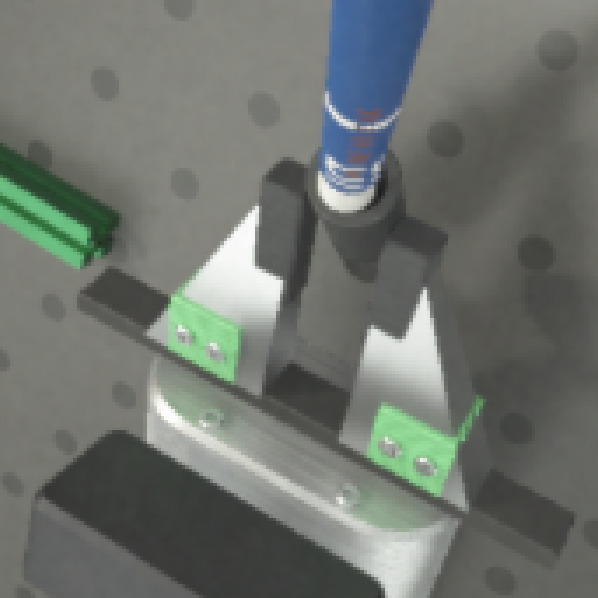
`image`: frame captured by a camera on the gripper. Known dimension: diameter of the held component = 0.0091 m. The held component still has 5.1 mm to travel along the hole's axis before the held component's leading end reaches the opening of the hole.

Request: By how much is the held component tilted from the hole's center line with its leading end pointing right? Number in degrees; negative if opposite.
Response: -8
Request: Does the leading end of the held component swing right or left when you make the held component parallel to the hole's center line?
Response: Right
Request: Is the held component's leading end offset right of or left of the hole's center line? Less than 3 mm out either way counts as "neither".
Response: neither
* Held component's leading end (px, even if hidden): (346, 185)
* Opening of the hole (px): (353, 179)
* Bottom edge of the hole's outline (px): (353, 213)
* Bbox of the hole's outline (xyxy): [319, 146, 388, 213]
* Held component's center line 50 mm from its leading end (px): (367, 77)
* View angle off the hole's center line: 15°
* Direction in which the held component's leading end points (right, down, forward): [-0.10, 0.22, 0.97]
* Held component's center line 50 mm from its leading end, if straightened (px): (308, 75)
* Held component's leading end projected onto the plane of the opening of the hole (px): (349, 193)
